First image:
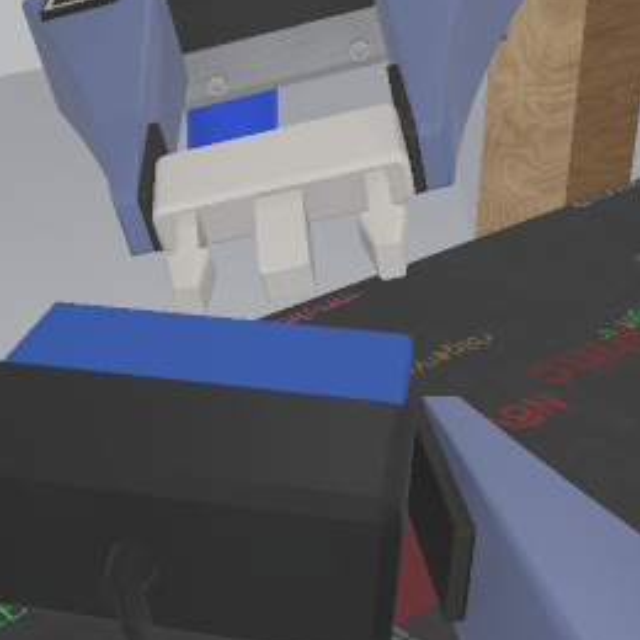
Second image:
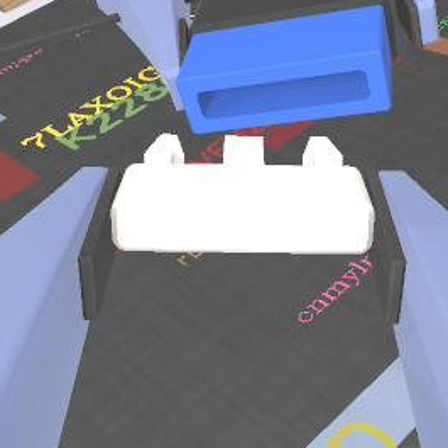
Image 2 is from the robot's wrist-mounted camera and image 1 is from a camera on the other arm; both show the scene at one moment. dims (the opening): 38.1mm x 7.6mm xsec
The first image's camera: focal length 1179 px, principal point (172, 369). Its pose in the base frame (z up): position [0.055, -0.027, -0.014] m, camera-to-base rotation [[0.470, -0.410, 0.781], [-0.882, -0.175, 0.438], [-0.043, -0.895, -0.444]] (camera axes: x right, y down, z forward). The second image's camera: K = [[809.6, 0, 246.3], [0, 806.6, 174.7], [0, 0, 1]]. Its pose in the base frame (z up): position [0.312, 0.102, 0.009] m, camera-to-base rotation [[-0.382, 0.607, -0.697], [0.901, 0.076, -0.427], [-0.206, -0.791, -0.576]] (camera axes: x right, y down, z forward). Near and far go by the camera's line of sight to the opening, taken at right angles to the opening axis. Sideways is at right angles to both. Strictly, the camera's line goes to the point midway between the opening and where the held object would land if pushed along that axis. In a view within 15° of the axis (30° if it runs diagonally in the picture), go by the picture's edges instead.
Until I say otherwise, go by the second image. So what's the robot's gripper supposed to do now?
Tilt the gripped buckle's tail end 5° left and 20° farther from the camera, pivoting on its leading end. Twist it 14° counterclockwise, as seen from its tail end. Move the gripped buckle 5.3 mm right and 1.7 mm farther from the camera. Then slide it straight in.
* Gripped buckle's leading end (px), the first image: (288, 283)
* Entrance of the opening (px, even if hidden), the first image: (225, 371)
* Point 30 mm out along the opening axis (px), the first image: (265, 288)
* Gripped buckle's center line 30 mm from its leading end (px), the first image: (278, 171)
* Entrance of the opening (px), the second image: (281, 95)
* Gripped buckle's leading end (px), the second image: (243, 149)
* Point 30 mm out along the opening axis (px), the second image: (264, 183)
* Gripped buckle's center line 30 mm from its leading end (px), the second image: (242, 211)
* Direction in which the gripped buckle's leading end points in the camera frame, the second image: [0.00, -0.36, 0.93]
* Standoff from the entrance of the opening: 23.5 mm
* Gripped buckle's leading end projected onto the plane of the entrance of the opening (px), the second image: (259, 84)
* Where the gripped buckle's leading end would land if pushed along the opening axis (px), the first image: (259, 348)
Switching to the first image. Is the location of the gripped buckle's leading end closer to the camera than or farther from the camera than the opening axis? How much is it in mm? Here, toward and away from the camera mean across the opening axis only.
Closer, 5.0 mm
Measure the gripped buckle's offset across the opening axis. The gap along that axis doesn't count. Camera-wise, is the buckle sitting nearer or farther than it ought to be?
nearer
